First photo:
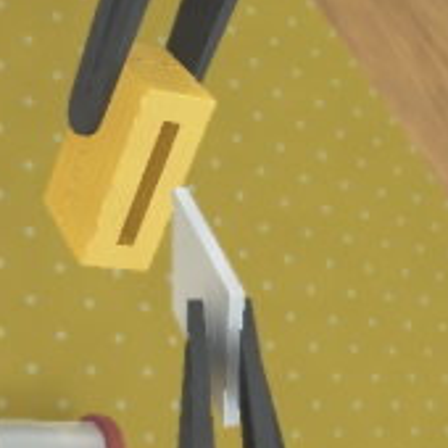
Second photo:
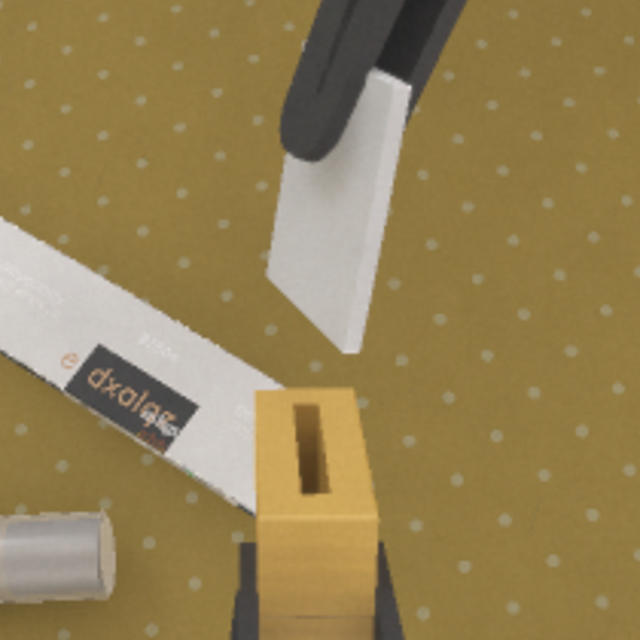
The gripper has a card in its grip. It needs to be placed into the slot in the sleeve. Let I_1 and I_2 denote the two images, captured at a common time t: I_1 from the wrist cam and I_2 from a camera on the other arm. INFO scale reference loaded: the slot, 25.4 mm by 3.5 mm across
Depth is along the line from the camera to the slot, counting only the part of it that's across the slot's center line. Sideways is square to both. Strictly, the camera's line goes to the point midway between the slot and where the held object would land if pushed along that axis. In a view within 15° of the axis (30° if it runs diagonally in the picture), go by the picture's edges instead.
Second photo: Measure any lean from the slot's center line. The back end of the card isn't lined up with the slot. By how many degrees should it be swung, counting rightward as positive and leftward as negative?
-9°
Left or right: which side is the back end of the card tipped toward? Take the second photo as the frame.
Right
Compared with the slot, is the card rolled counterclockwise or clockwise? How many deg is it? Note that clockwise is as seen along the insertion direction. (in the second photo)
counterclockwise, 21°
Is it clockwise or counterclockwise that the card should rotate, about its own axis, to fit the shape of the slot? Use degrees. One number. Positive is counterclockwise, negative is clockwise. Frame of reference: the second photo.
-21
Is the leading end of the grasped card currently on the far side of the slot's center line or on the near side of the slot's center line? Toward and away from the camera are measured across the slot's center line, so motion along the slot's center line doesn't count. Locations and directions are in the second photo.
far side
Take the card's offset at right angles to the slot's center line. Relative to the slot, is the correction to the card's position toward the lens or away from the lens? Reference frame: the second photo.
Toward the lens
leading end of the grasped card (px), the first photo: (178, 250)
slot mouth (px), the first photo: (147, 185)
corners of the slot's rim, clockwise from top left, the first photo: (163, 120), (181, 123), (132, 246), (115, 244)
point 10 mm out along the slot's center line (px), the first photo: (169, 214)
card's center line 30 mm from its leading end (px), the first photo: (230, 354)
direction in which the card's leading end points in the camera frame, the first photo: [-0.23, -0.54, 0.81]
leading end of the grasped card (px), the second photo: (310, 313)
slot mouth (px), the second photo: (310, 445)
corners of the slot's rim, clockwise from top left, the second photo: (292, 403), (318, 403), (330, 494), (301, 494)
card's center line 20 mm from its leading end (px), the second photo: (337, 158)
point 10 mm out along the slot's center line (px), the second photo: (311, 373)
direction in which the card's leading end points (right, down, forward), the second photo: [-0.13, 0.82, 0.55]
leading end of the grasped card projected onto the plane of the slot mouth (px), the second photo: (309, 435)
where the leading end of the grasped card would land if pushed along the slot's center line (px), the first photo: (142, 199)
